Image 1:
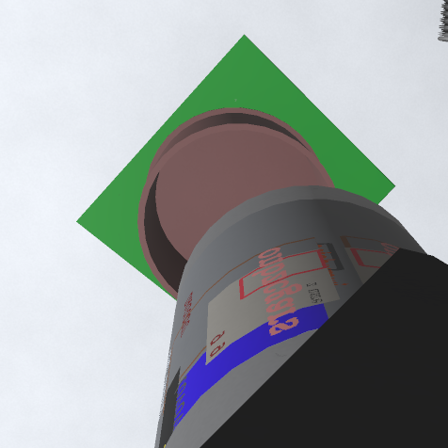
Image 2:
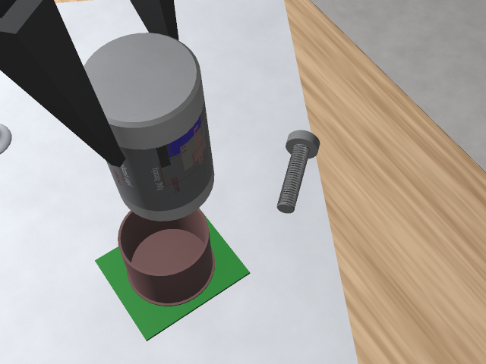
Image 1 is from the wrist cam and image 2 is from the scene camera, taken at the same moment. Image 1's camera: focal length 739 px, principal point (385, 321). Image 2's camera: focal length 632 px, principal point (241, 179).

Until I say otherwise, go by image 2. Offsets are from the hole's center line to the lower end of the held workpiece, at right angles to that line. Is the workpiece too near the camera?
Yes

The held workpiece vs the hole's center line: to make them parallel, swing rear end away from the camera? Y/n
yes

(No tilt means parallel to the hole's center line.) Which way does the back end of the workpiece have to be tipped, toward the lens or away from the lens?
Away from the lens

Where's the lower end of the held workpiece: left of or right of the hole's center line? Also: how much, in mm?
right, 11 mm

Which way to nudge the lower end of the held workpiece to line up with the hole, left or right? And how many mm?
left, 11 mm

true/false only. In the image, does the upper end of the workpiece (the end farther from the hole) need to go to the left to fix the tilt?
false

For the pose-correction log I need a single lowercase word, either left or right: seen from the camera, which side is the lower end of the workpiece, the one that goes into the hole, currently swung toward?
right
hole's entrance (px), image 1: (243, 227)
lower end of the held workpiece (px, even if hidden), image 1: (307, 308)
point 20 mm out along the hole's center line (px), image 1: (245, 240)
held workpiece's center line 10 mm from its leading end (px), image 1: (312, 323)
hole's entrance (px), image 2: (163, 234)
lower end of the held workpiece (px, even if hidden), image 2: (166, 179)
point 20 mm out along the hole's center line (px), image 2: (160, 221)
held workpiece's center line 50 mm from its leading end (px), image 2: (155, 136)
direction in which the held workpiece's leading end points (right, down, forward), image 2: [0.03, 0.51, 0.86]
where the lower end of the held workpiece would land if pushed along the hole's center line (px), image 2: (179, 240)
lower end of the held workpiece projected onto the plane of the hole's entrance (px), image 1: (281, 234)

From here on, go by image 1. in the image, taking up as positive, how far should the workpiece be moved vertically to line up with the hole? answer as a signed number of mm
+3 mm

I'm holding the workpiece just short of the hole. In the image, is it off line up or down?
down
